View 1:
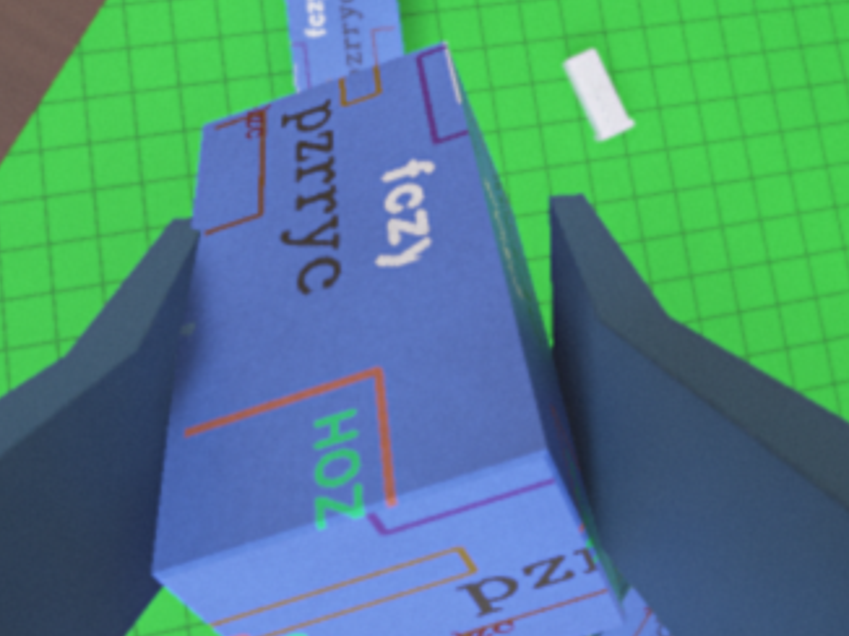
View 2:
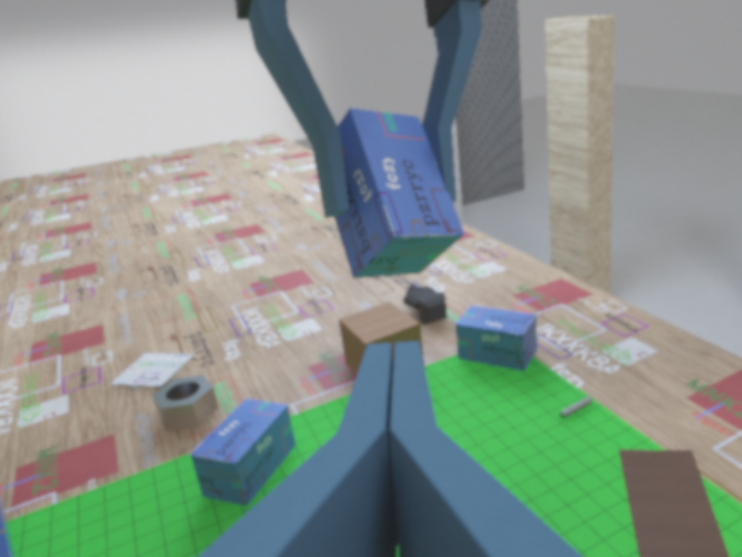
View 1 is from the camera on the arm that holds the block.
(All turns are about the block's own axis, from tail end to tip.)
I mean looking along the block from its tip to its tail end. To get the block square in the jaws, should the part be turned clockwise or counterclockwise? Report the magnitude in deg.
counterclockwise, 16 deg
